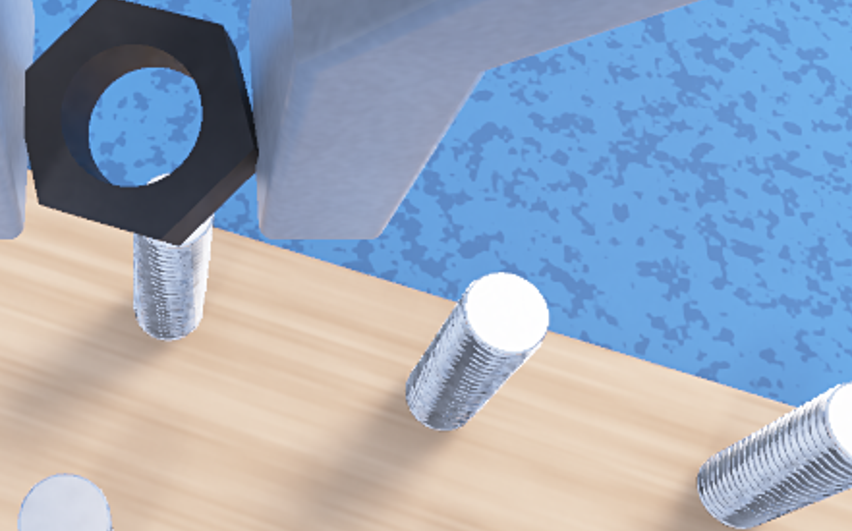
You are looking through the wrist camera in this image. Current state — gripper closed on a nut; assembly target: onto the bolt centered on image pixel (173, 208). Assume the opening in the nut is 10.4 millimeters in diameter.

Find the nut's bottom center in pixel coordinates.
(152, 131)
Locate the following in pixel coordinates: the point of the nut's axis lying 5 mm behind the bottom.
(140, 122)
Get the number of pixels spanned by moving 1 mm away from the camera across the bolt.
7.8
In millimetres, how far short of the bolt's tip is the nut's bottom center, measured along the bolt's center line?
46.9 mm
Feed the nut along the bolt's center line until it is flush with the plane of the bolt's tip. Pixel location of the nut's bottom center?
(149, 323)
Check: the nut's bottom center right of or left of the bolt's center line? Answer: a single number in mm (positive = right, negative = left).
-2.3
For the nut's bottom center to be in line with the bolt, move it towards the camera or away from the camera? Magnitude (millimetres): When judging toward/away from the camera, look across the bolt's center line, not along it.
14.1 mm away
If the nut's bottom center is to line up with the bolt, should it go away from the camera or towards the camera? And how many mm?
14.1 mm away
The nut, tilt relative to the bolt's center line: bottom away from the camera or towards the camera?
Away
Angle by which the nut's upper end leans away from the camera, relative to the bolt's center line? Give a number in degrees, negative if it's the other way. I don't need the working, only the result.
-19
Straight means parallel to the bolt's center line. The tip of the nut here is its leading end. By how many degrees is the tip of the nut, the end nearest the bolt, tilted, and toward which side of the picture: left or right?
11° to the right
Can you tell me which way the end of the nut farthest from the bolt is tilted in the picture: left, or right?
Left
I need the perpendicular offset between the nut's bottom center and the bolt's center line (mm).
14.3
